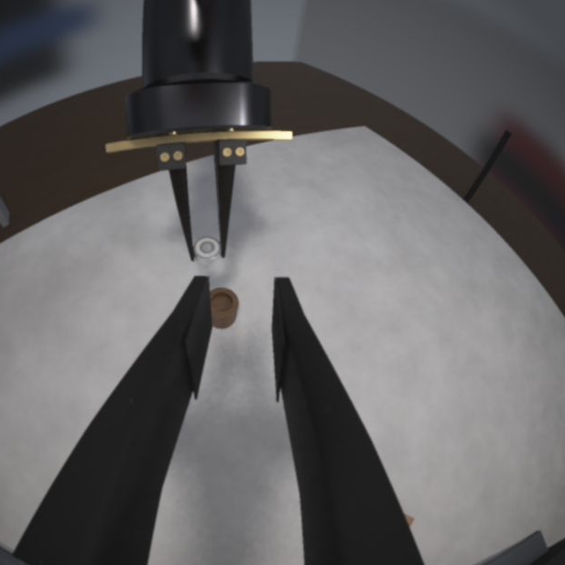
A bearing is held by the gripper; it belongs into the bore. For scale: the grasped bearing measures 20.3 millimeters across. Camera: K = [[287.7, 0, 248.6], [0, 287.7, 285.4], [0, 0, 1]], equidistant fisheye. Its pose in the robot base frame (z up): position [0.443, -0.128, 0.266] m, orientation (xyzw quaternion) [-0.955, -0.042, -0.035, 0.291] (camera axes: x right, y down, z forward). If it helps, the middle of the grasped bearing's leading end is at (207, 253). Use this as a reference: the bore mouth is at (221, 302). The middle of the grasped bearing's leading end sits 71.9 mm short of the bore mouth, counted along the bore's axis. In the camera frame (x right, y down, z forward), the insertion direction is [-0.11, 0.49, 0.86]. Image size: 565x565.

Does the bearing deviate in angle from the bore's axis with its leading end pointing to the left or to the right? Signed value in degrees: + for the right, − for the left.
0

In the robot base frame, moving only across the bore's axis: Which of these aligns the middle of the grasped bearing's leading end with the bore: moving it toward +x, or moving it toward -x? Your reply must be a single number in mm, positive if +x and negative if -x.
+13.7

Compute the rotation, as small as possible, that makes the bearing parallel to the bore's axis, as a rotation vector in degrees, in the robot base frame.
[-2, 0, 0]

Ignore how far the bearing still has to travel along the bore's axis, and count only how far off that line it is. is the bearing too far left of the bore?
yes

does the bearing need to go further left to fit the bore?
no

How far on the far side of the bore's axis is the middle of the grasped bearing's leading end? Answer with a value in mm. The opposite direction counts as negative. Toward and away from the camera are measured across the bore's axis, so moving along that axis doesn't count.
+4.5

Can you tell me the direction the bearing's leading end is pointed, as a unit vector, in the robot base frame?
[-0.03, 0.10, -0.99]

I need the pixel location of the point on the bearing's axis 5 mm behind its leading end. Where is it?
(207, 249)

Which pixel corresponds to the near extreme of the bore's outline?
(221, 312)

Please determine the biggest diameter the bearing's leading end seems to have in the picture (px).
27

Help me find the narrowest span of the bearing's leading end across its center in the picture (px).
22

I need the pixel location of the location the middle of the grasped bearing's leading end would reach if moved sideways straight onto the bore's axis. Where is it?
(225, 258)

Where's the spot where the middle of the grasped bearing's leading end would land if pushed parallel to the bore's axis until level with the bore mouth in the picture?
(208, 297)
